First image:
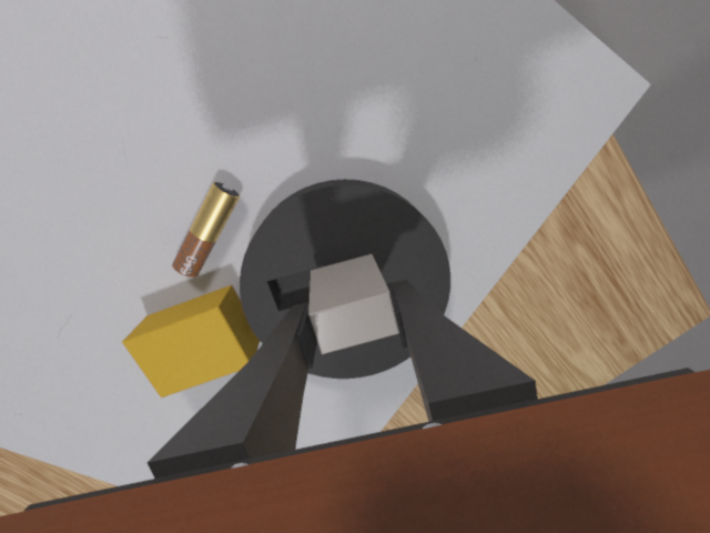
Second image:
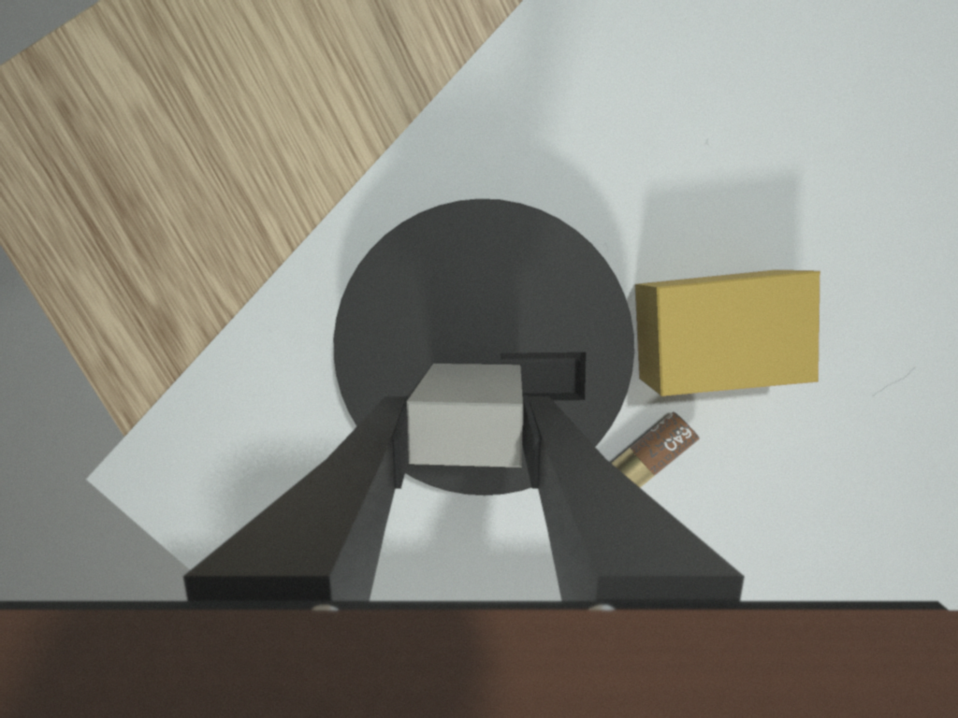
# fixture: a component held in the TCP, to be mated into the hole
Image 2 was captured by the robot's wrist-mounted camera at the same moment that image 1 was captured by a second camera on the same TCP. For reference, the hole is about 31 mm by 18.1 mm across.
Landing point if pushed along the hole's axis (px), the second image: (477, 383)
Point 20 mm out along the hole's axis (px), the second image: (548, 389)
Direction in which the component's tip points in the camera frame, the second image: [0.08, -0.21, 0.98]
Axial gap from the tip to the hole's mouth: 7.5 mm
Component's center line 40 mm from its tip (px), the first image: (353, 314)
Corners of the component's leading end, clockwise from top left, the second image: (435, 364), (518, 366), (517, 411), (436, 409)
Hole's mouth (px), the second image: (542, 376)
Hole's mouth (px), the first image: (301, 288)
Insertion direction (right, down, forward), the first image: [-0.06, -0.36, 0.93]
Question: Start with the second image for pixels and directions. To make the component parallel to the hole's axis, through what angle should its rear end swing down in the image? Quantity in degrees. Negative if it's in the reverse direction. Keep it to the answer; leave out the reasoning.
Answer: -1.4
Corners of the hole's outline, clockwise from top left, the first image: (266, 281), (325, 265), (335, 296), (278, 311)
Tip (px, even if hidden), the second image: (476, 388)
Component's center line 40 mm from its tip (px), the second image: (466, 425)
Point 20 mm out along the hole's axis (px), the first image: (298, 306)
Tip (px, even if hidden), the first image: (345, 278)
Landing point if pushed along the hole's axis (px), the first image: (345, 272)
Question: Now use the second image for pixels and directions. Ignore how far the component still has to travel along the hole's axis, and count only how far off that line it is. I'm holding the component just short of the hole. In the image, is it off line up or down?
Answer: down
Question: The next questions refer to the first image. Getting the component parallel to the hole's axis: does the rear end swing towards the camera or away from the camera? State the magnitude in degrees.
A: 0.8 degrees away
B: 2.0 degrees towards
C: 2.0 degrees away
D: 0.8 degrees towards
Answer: C
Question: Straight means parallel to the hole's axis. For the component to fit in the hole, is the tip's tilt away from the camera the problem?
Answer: Yes
